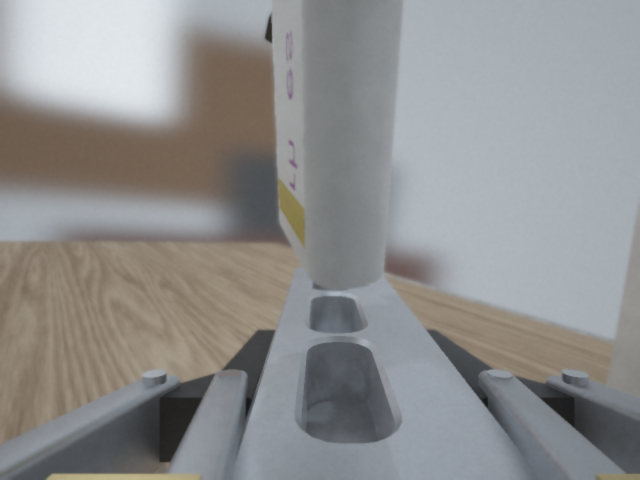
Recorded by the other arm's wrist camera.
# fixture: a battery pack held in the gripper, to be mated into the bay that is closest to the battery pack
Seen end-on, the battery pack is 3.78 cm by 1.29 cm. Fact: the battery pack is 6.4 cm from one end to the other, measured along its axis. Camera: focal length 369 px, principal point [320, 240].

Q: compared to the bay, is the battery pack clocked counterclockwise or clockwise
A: counterclockwise
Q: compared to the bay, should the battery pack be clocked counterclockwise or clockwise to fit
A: clockwise
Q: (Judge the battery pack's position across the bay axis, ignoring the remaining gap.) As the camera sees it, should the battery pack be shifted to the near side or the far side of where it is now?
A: the far side
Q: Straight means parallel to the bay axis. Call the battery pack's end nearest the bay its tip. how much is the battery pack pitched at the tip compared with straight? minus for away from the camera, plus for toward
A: -14°
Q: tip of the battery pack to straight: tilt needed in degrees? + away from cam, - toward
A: -14°
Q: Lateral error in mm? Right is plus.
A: -4.3 mm
